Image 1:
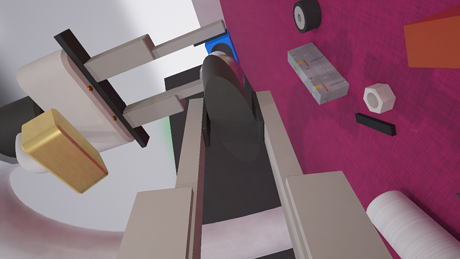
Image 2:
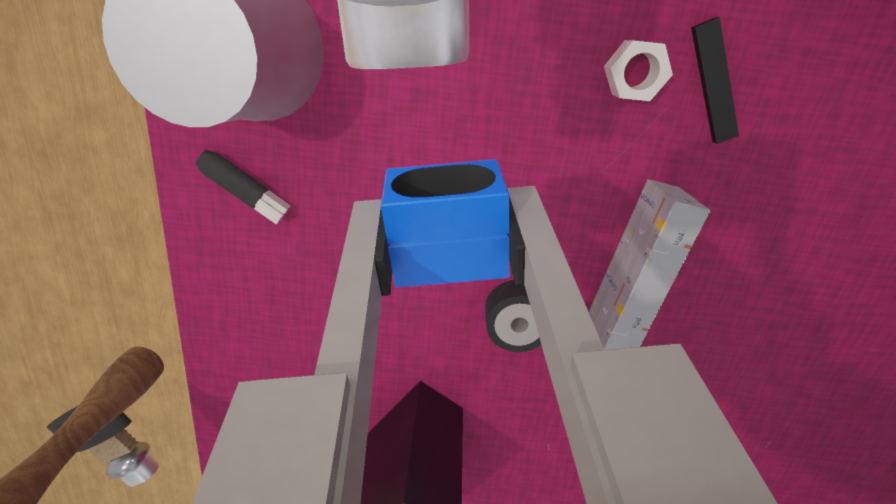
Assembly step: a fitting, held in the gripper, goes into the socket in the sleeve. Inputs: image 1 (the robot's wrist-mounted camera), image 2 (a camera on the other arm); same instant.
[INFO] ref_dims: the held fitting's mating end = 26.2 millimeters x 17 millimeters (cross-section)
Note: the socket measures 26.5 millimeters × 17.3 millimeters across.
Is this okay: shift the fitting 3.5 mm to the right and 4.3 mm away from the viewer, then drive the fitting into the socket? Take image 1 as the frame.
No. Tilt the fitting's rear end 4.8 degrees to the left, pivoting on its tip. Then make that move, and push it straight in.
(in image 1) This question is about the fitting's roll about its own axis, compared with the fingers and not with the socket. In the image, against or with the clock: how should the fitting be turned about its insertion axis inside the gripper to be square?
with the clock
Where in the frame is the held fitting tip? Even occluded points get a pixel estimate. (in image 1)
[219, 68]
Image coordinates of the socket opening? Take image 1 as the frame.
[223, 58]
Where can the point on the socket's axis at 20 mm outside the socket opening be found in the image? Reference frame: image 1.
[224, 68]
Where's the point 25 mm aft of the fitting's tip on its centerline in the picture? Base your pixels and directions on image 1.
[224, 84]
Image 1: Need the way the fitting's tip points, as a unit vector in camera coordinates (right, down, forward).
[-0.14, -0.60, 0.79]
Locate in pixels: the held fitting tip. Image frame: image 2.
[408, 61]
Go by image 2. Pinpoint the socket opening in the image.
[443, 180]
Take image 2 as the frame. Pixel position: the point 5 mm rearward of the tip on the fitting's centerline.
[406, 36]
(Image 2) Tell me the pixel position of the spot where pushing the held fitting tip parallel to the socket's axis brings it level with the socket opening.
[422, 185]
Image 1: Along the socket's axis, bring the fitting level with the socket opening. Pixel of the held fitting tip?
[219, 53]
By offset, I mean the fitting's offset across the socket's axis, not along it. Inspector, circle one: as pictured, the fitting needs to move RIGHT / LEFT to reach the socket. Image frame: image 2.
Right
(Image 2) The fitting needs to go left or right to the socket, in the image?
Right
